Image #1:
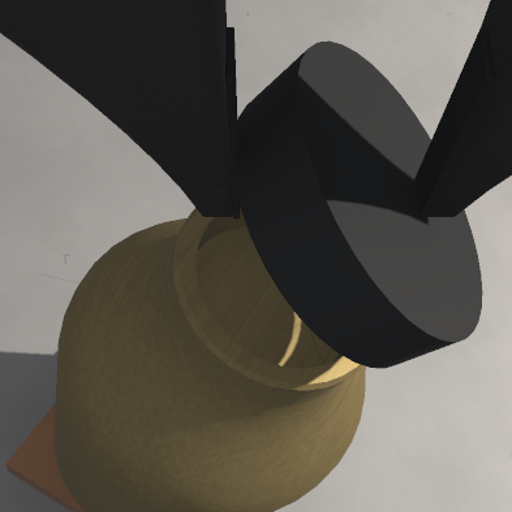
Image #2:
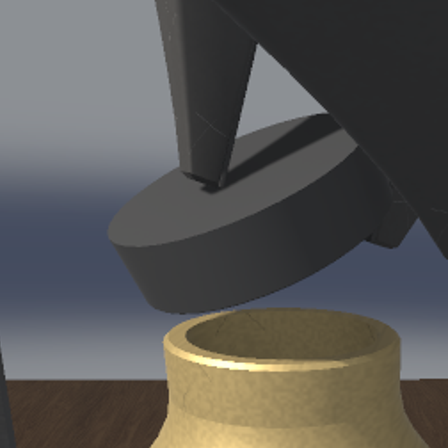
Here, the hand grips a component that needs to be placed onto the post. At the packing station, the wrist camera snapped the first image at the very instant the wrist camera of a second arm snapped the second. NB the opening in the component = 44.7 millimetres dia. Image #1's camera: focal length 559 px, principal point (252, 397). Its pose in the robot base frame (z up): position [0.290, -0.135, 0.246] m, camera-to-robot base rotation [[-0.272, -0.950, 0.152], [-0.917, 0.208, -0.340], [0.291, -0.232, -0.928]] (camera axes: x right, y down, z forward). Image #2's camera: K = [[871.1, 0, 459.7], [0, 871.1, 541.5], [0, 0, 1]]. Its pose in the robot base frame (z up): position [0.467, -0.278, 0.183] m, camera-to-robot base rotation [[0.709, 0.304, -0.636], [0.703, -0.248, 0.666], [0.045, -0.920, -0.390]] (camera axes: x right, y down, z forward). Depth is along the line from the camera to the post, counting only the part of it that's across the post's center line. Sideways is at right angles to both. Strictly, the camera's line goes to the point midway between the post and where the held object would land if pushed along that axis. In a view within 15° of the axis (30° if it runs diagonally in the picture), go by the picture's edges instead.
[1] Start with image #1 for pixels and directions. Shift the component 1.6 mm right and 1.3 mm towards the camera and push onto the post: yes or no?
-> No. That move goes the wrong way. Swing the component's rear end 17.6° left and 17.7° towards the camera, pivoting on its leading end. Move the component 1.6 mm left and 1.3 mm towards the camera. Then slide it straight on.
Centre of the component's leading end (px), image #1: (339, 231)
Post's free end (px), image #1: (288, 279)
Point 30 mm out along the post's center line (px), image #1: (369, 177)
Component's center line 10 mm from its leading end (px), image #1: (391, 200)
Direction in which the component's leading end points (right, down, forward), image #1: [-0.69, 0.28, 0.67]
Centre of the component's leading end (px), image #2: (268, 241)
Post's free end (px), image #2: (284, 332)
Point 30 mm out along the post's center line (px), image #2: (275, 161)
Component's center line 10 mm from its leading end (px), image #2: (242, 187)
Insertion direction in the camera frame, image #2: [-0.04, 0.89, 0.46]
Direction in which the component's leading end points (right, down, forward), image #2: [0.30, 0.70, 0.64]
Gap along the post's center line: 16.7 mm
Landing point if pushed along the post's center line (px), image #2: (273, 334)
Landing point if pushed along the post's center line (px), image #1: (298, 280)

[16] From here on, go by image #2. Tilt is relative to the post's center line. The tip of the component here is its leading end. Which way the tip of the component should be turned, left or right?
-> It should be turned to the left.
